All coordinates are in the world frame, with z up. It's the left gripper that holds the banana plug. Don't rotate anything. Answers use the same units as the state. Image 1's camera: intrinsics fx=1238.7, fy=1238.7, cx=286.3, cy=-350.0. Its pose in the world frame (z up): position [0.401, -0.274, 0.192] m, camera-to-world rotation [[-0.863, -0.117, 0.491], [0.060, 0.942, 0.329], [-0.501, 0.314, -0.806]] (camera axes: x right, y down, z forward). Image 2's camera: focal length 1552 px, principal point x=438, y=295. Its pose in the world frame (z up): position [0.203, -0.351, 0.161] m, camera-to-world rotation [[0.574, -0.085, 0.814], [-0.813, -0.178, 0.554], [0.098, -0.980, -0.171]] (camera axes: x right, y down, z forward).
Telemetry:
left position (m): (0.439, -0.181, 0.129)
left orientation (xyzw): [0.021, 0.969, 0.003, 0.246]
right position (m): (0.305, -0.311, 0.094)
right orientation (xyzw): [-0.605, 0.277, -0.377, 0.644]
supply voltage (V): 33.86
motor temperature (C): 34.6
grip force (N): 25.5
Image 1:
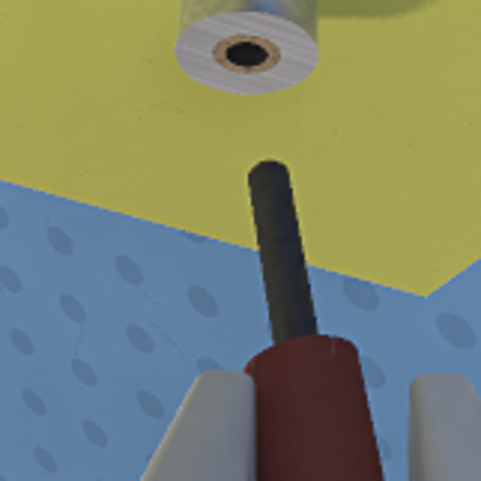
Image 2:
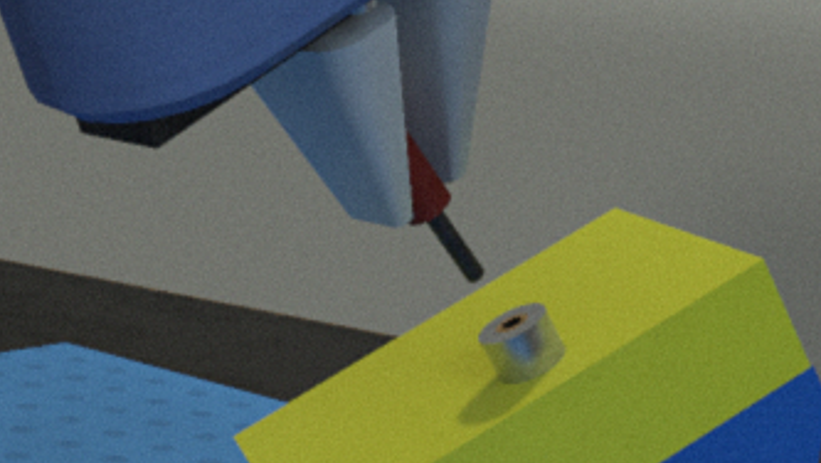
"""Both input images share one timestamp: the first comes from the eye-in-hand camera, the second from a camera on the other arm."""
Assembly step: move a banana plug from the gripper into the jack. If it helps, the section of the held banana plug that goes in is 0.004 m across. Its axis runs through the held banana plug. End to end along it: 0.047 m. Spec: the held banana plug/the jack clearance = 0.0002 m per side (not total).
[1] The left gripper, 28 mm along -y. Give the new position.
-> (0.439, -0.209, 0.129)
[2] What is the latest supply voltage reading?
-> 33.86 V
